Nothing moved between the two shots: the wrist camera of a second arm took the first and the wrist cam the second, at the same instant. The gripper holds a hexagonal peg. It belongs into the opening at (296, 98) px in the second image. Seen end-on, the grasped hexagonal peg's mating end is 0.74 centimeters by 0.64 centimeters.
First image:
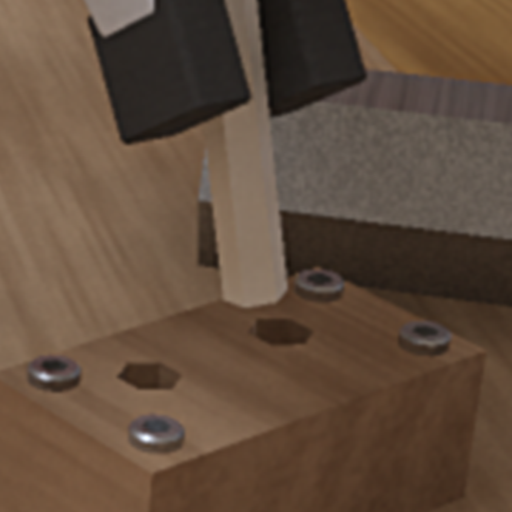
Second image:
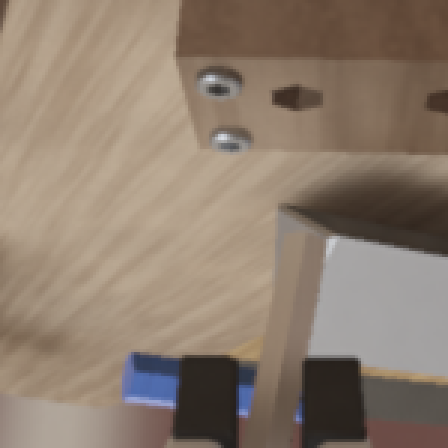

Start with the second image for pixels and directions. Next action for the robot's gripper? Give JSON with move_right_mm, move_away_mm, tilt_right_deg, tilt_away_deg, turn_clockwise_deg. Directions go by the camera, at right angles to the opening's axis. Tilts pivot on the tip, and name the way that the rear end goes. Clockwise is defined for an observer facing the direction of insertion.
{"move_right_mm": -2.1, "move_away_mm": -14.6, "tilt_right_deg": 7, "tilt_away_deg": 8, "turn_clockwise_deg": -3}
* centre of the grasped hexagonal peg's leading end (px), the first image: (255, 294)
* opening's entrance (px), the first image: (149, 376)
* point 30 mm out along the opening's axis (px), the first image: (168, 146)
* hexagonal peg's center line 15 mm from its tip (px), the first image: (241, 172)
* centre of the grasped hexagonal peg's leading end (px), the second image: (305, 242)
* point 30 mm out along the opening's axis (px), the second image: (287, 302)
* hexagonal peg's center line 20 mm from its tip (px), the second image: (282, 367)
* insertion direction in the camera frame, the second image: [0.06, -0.92, 0.39]
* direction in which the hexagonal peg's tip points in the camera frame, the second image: [0.19, -0.84, 0.51]
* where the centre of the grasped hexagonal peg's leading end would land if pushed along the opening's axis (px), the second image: (309, 142)
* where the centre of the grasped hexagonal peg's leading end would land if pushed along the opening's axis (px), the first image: (242, 420)
